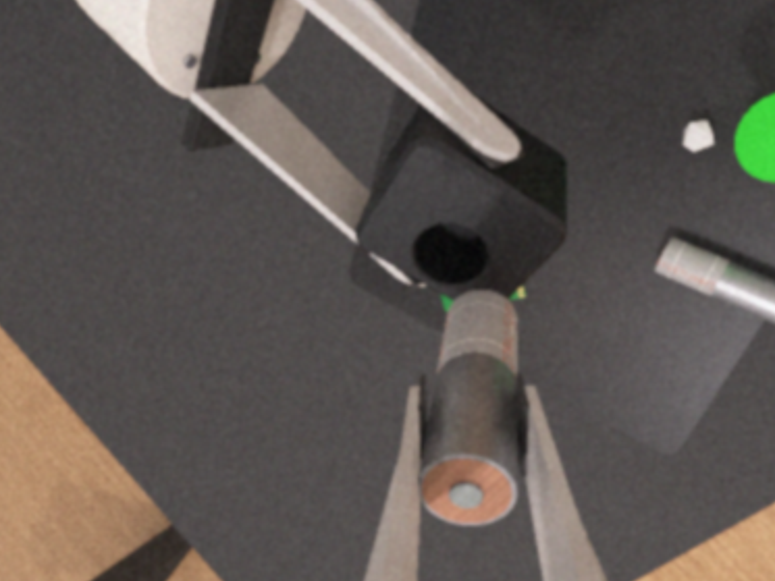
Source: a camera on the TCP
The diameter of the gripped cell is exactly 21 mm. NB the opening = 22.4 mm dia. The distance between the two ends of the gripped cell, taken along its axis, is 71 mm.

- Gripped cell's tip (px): (481, 320)
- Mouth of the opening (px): (450, 256)
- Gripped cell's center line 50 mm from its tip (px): (472, 429)
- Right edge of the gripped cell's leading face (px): (516, 326)
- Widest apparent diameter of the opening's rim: 75 px
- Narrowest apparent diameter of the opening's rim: 60 px
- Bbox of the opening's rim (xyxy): [413, 224, 487, 286]
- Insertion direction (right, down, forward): [0.15, -0.70, 0.70]
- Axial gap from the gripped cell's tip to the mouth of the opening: 11.2 mm
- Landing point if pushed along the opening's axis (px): (485, 296)
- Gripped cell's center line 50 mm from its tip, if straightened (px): (462, 455)
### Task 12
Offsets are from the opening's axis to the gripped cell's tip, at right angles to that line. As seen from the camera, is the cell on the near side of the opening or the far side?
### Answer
far
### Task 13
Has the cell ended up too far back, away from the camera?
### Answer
Yes
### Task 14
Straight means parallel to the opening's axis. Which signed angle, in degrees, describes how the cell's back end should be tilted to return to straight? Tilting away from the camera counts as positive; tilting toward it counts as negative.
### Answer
+11°
